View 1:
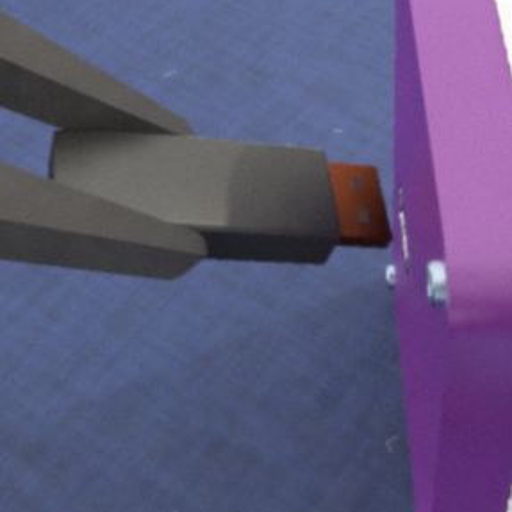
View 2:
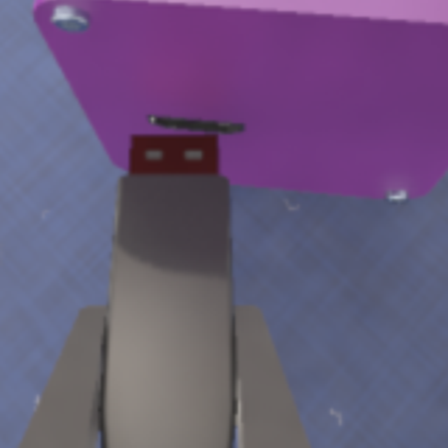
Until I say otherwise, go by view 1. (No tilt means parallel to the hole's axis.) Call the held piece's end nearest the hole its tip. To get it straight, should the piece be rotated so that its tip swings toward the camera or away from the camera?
Toward the camera
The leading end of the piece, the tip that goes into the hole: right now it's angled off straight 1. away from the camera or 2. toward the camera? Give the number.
1
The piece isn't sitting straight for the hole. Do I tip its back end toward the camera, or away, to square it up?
Away
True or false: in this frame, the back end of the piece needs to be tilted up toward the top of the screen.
False
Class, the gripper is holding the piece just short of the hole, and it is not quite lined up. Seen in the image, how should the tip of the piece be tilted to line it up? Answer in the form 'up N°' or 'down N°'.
up 7°
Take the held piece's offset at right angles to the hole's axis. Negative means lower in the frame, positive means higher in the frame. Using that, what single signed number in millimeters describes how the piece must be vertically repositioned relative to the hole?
-3.1 mm
